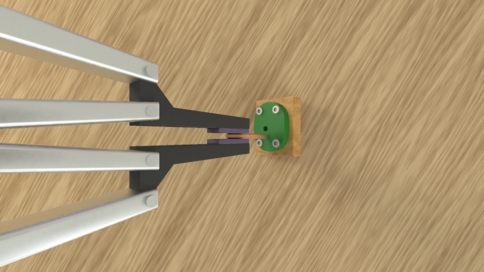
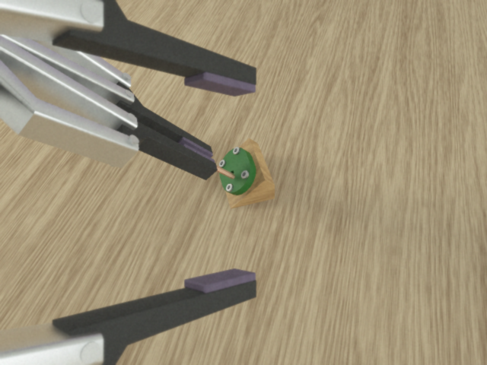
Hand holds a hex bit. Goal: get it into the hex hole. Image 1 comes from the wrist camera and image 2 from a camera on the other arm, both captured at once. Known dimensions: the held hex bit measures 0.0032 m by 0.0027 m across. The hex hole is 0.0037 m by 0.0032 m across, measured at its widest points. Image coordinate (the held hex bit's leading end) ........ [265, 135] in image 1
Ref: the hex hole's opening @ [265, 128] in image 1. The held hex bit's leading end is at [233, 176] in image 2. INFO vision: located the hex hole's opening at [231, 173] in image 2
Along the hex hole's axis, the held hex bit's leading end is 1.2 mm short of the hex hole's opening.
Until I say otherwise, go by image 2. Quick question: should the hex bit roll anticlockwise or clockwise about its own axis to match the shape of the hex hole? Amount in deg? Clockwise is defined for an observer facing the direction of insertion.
Can't tell exactly from this view: probably between 43 degrees clockwise and 8 degrees anticlockwise. I'd look again from closer, or from another side.
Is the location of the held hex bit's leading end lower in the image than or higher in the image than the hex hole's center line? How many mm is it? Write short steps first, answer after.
Tip at [233, 176], hex hole at [231, 173]
Gap along the axis ≈ 1.2 mm
Pushed straight in, it lands at [234, 177]
Its miss has a component of 2.5 px toward the bottom of the picture
Scale that way ≈ 1.64 px/mm
Offset = 2.5 / 1.64 = 1.5 mm
Answer: lower, 1.5 mm
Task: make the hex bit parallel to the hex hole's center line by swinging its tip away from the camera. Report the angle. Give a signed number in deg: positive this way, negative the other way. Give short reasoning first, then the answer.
Tip at [233, 176]
10 mm back along its center line: [221, 170]
If it were straight, that would be at [221, 170]
The difference has a component of 0.0 px nearer to the camera
At about 1.03 px/mm, that's 0.0 / 1.03 = 0.0 mm
Its rear end leans asin(0.0 / 10) = 0° that way
Answer: 0
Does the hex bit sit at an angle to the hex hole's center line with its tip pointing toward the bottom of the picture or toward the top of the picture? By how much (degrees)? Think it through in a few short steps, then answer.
Tip at [233, 176]
10 mm back along its center line: [221, 170]
If it were straight, that would be at [221, 170]
The difference has a component of 0.0 px toward the top of the picture
At about 1.7 px/mm, that's 0.0 / 1.7 = 0.0 mm
Its rear end leans asin(0.0 / 10) = 0° that way
Answer: 0 degrees
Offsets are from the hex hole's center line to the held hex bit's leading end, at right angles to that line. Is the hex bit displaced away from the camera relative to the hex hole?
No
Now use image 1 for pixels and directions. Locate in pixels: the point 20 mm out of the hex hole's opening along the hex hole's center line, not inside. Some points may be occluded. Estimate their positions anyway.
[243, 128]
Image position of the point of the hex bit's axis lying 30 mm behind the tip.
[231, 135]
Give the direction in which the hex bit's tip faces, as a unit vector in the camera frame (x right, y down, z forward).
[0.70, 0.00, 0.72]
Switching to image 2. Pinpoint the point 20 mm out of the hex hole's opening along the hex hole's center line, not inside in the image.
[207, 161]
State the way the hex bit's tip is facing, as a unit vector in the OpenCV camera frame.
[0.68, 0.34, 0.65]
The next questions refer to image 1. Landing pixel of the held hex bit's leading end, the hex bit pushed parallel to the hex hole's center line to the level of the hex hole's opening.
[266, 135]
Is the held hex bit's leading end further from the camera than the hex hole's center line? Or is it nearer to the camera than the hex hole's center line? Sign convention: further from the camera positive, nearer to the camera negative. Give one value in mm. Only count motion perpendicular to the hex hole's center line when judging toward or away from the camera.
-1.3
